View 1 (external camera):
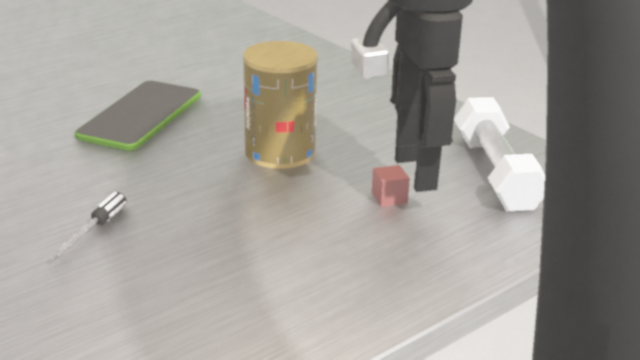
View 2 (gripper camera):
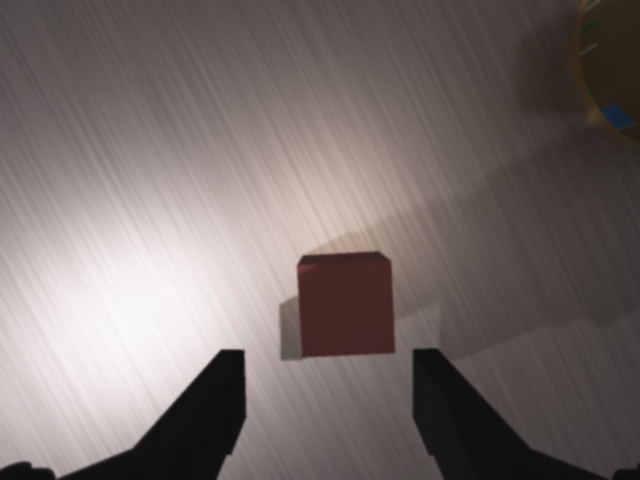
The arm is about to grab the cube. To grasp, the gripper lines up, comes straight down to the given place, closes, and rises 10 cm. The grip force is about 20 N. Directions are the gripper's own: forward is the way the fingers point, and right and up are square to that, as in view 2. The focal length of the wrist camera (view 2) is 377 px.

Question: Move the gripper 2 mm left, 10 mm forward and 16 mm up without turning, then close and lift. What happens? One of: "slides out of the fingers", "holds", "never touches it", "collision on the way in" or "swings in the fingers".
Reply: holds

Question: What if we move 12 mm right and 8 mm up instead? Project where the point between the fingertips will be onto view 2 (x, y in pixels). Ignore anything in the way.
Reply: (370, 356)
